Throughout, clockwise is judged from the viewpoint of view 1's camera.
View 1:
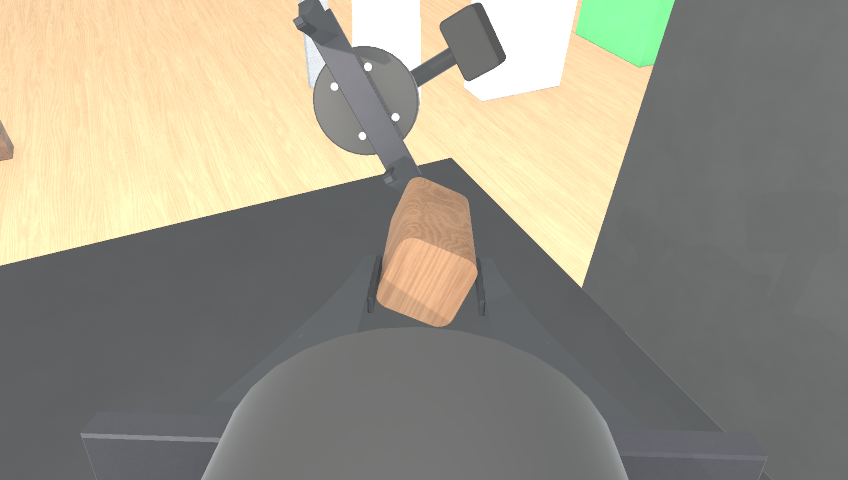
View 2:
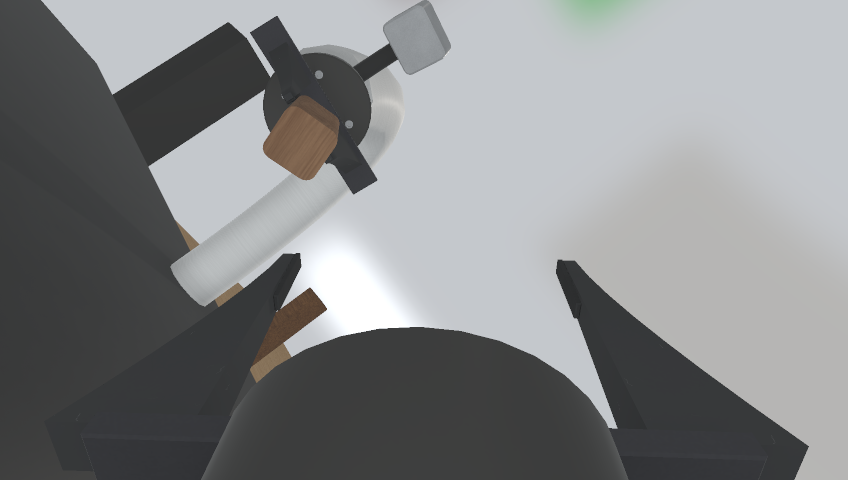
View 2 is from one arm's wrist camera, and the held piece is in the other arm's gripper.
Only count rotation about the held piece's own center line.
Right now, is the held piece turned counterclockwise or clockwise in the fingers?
clockwise
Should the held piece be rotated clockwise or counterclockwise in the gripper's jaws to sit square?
counterclockwise
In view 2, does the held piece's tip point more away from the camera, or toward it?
toward
